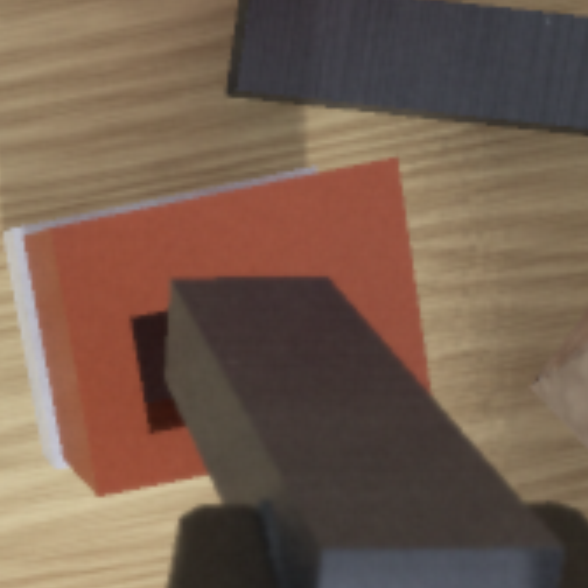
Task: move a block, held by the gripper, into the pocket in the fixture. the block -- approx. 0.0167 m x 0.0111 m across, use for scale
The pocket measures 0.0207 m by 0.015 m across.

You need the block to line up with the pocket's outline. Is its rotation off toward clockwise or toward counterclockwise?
It's off toward clockwise.
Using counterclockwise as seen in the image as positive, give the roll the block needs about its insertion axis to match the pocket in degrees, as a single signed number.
11
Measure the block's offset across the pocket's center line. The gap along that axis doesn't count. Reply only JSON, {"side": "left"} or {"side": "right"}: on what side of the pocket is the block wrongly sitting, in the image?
{"side": "left"}
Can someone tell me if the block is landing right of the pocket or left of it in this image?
It's landing left of it.
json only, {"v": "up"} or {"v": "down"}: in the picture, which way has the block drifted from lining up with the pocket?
{"v": "up"}
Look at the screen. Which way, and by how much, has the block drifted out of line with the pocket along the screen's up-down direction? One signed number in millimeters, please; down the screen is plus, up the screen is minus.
-5.1 mm
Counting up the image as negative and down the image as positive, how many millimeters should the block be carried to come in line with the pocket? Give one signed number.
+5.1 mm
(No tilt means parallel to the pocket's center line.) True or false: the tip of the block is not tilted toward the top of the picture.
False
